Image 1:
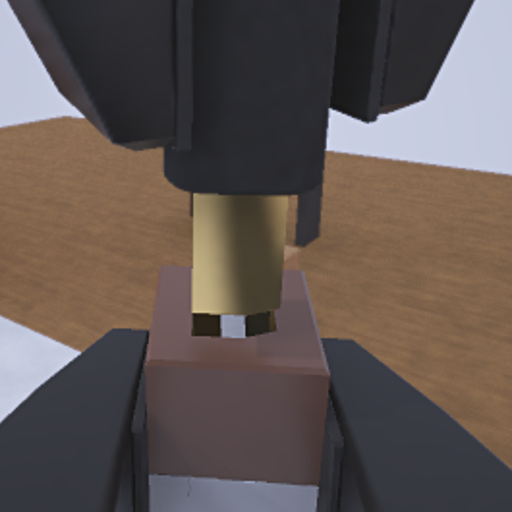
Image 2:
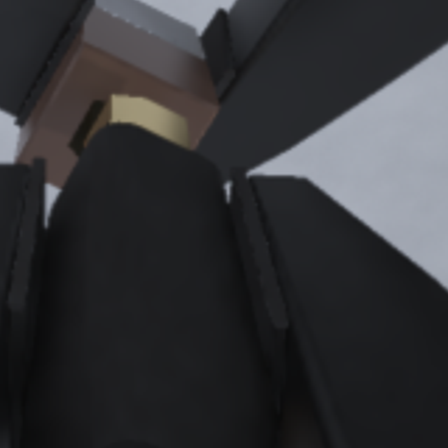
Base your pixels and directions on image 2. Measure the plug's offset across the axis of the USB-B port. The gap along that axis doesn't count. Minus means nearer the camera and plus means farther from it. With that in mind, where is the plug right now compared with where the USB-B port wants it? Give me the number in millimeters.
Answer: -2.9 mm
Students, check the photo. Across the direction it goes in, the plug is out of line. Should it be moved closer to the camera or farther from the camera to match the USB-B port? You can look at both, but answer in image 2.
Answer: Farther
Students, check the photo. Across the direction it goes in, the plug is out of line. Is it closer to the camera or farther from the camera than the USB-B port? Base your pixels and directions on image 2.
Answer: Closer
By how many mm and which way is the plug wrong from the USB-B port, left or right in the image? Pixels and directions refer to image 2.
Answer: 1.8 mm right
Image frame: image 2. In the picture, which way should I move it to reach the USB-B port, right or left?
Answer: left
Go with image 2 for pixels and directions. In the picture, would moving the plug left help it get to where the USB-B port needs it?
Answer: Yes
